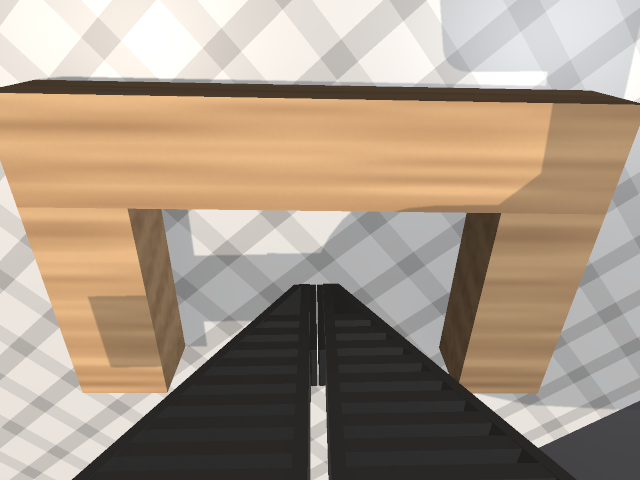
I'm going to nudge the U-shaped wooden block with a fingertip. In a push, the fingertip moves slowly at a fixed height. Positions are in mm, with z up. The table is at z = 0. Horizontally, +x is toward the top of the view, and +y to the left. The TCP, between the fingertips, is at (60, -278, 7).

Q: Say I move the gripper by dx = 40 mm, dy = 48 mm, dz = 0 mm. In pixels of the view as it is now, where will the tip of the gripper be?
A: (67, 132)

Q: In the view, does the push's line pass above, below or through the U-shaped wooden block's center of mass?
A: Below it

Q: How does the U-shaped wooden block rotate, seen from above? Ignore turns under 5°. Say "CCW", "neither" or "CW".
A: CW
